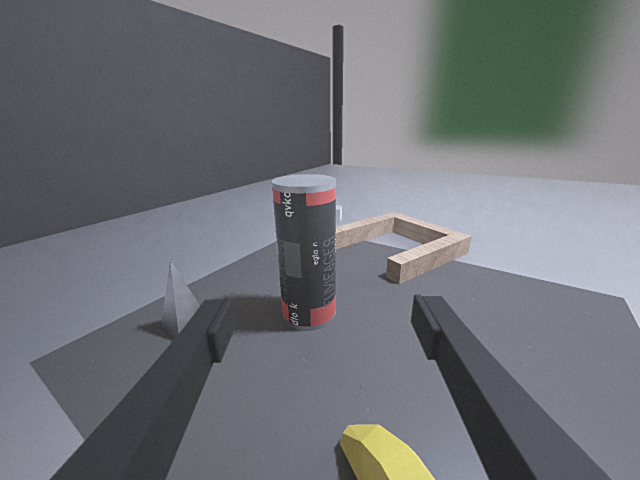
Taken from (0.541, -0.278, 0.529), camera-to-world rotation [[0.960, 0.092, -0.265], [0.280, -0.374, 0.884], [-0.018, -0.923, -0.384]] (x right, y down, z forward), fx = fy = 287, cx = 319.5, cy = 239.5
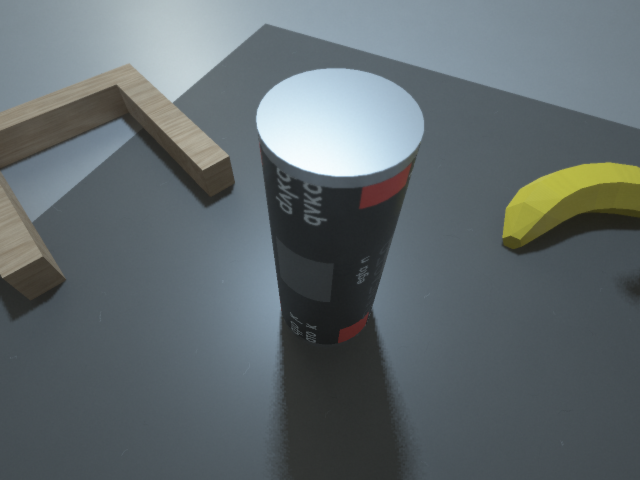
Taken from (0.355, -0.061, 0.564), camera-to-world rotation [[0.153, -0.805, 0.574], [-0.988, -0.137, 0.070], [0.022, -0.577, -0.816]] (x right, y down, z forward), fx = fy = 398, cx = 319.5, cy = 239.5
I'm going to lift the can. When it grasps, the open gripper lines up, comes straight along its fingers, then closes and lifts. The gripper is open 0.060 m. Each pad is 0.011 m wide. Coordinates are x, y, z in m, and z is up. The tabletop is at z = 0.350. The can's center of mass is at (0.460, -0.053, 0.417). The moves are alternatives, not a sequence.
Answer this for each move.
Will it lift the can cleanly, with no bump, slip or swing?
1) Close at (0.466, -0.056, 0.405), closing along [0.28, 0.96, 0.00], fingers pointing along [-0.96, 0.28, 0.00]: Yes.
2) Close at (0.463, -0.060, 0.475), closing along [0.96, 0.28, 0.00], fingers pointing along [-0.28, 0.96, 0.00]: Yes.
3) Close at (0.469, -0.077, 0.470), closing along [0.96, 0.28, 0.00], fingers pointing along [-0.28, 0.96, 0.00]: No.
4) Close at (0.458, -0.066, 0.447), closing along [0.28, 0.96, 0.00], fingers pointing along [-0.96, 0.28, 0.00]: No.
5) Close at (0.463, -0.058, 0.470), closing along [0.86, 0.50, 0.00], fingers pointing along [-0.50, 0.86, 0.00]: Yes.
